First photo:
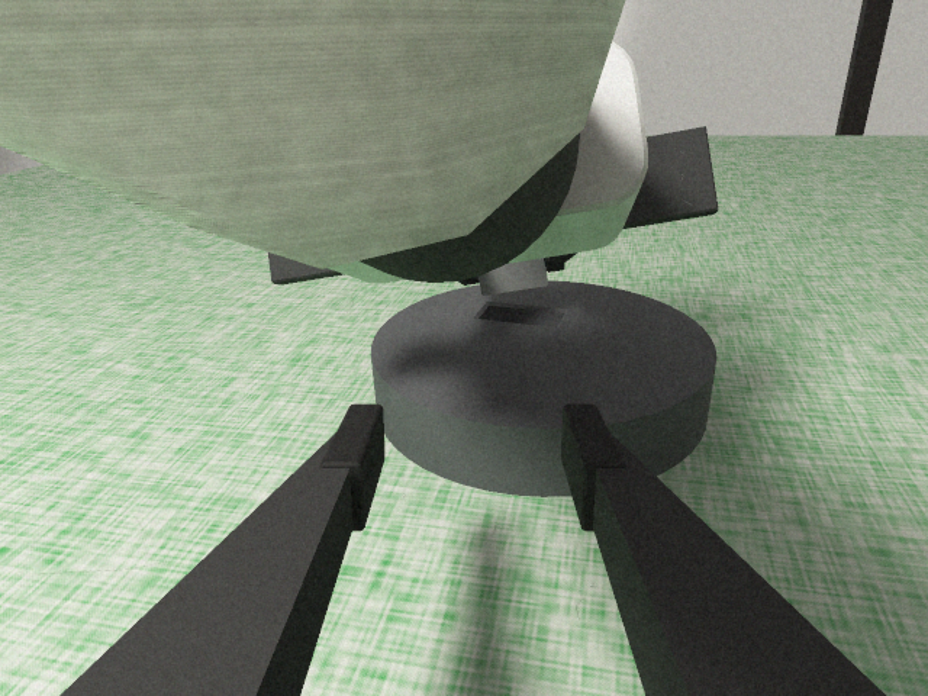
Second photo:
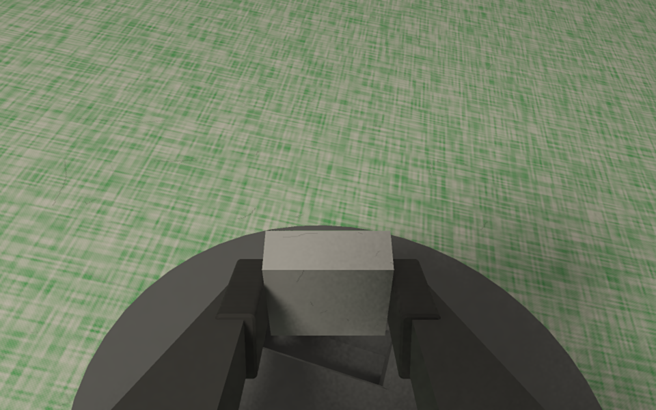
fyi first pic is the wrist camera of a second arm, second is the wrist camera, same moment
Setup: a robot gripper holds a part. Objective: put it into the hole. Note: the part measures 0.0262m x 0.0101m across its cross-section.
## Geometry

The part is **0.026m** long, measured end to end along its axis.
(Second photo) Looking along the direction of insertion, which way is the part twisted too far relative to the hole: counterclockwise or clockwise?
counterclockwise

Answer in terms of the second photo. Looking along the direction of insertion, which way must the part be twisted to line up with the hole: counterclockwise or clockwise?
clockwise

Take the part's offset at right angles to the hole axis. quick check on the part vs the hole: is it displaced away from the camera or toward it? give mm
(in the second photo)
toward the camera, 5 mm

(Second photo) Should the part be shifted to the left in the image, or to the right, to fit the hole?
It should be shifted to the right.

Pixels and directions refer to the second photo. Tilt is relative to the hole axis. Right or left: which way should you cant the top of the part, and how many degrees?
Right, 8 degrees

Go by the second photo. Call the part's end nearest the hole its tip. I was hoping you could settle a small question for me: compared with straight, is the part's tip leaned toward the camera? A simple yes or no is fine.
No

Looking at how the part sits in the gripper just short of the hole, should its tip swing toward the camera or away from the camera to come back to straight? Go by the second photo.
Its tip should swing 7° toward the camera.

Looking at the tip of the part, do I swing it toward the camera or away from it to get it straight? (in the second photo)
Toward
